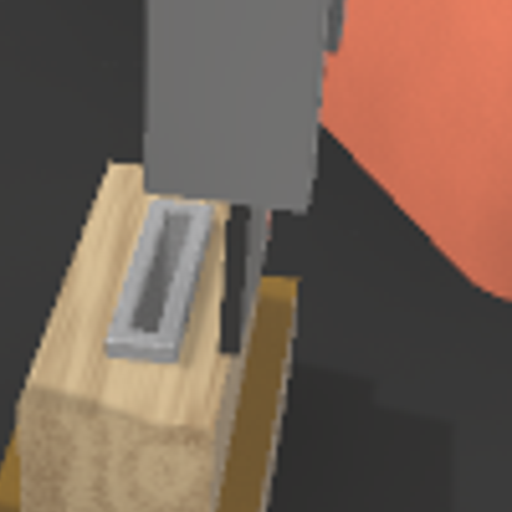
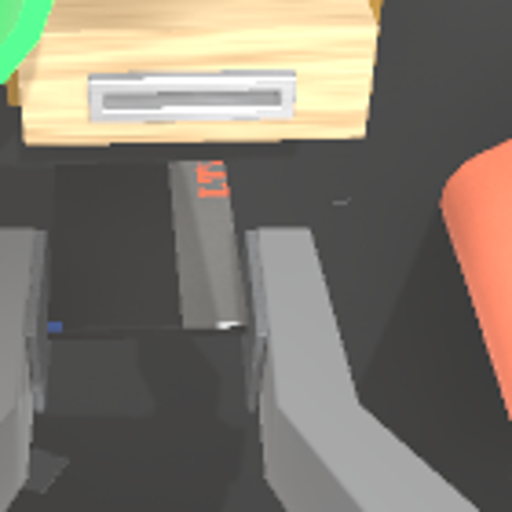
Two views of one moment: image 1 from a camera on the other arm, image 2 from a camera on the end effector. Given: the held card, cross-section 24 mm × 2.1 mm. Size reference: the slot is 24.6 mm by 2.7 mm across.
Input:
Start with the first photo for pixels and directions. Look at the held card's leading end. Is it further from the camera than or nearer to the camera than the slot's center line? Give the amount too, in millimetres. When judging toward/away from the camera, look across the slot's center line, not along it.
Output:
Nearer, 8.6 mm
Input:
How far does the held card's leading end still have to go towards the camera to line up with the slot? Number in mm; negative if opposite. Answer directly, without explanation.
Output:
-8.6
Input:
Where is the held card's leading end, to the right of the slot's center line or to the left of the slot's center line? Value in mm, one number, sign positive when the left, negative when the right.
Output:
-8.6
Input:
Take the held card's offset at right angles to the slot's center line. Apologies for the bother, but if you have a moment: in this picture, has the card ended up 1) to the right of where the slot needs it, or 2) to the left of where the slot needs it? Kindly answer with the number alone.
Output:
1
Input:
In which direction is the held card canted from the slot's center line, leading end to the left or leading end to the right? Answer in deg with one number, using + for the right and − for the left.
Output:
-0.2
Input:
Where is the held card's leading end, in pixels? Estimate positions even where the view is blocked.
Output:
(244, 293)
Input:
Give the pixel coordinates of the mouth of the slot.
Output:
(163, 266)
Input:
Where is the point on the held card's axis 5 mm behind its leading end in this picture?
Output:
(247, 250)
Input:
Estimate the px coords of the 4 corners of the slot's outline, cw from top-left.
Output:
(168, 208), (191, 211), (158, 331), (131, 328)
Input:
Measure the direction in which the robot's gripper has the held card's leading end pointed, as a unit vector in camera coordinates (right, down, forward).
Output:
[-0.05, 0.82, 0.58]
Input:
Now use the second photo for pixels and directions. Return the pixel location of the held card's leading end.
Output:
(139, 167)
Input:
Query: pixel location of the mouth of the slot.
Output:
(192, 101)
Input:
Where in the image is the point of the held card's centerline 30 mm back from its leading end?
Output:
(147, 321)
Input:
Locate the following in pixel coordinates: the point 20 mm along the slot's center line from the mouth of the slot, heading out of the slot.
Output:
(200, 194)
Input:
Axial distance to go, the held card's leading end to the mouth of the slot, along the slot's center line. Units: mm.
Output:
2.7 mm
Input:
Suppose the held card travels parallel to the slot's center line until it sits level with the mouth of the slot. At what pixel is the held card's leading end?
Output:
(139, 156)
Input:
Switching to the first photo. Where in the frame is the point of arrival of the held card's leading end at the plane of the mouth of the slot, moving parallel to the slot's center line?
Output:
(243, 315)
